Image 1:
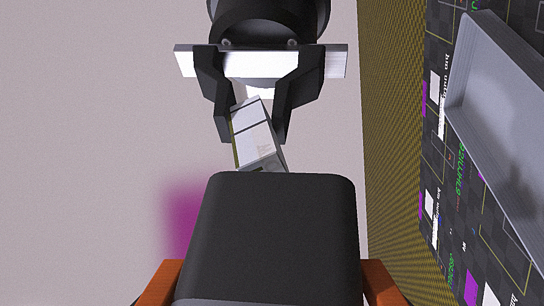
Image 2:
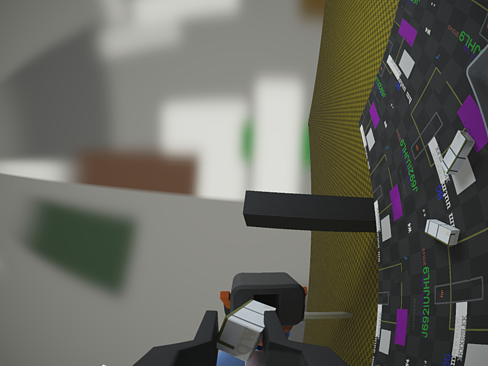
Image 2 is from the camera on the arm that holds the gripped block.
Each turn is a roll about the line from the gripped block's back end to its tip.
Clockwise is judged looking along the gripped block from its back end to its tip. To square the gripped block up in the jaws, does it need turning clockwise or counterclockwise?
Counterclockwise
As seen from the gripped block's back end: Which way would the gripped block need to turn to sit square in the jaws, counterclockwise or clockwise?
Counterclockwise
